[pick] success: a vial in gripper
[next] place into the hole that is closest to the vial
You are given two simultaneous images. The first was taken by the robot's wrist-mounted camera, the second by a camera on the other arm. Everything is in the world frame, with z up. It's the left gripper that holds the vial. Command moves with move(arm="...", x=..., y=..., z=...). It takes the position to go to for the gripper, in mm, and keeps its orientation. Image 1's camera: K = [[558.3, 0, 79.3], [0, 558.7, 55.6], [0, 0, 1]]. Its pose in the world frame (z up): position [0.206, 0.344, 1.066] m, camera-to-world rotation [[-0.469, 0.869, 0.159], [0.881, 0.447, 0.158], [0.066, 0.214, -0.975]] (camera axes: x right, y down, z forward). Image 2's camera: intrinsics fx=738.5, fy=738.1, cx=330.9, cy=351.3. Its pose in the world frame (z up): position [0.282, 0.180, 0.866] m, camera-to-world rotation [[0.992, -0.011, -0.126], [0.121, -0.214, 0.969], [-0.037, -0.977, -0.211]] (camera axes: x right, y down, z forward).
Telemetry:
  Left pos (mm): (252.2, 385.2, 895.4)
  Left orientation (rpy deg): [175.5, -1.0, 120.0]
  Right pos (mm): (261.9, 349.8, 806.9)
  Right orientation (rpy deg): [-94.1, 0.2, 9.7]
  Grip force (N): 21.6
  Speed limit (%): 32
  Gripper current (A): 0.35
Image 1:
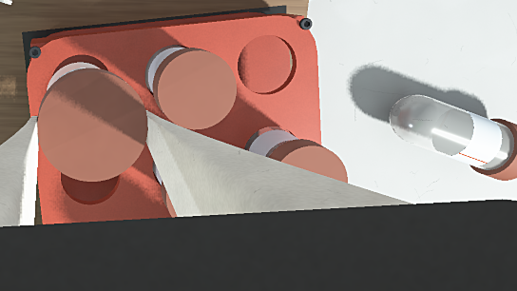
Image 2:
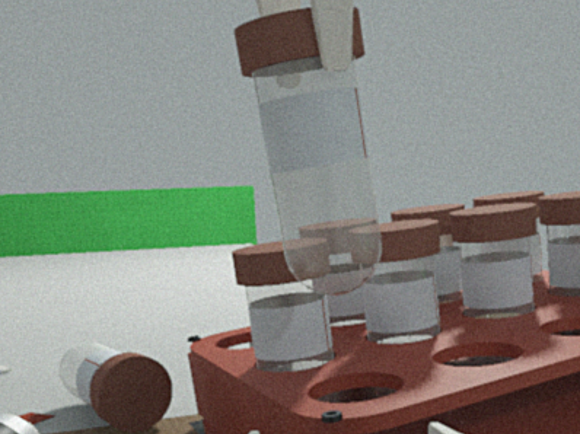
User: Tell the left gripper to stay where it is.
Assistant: move(arm="left", x=252.2, y=385.2, z=895.4)

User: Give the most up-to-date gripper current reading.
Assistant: 0.35 A
